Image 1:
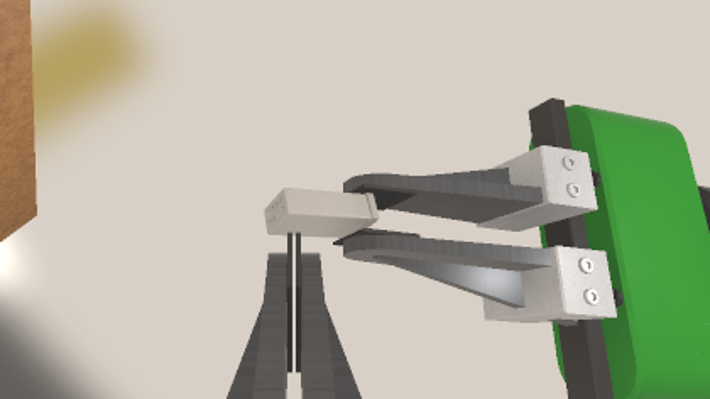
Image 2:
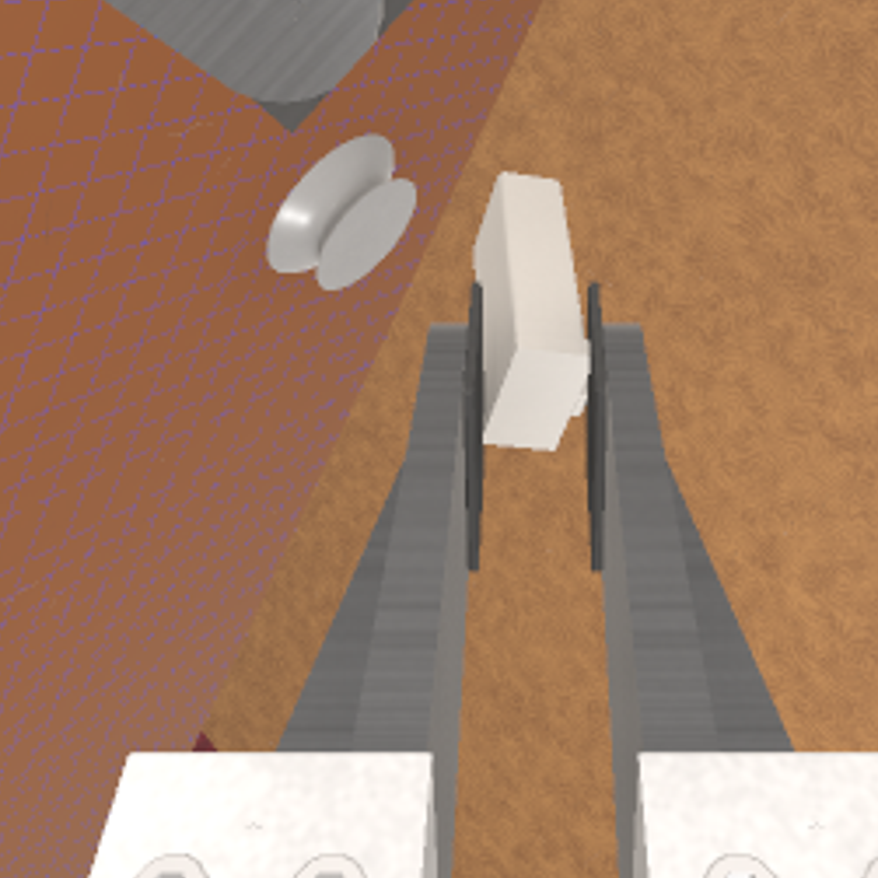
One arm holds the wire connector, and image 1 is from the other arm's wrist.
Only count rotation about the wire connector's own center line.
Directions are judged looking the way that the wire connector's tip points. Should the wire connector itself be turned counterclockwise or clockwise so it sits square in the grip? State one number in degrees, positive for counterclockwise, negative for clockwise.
16

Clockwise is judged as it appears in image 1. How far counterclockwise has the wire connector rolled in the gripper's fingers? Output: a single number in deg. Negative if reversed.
16

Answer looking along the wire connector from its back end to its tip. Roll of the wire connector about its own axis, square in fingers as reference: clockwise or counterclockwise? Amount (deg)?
Clockwise, 16°

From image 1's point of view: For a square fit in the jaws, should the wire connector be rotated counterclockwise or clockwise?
Clockwise
